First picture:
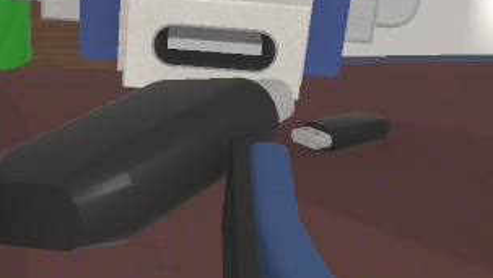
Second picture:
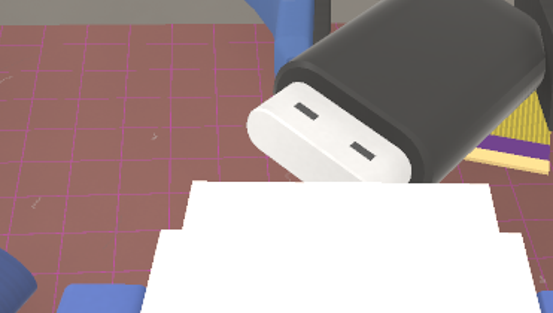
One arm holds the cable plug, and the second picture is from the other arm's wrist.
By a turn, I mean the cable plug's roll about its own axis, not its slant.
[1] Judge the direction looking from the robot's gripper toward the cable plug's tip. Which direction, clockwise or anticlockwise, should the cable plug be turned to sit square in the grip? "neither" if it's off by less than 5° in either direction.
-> clockwise
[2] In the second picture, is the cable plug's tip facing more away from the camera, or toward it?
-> toward
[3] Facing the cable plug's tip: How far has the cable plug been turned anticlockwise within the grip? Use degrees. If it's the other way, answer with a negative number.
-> -18
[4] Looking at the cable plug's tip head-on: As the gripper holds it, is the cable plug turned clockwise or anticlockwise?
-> clockwise
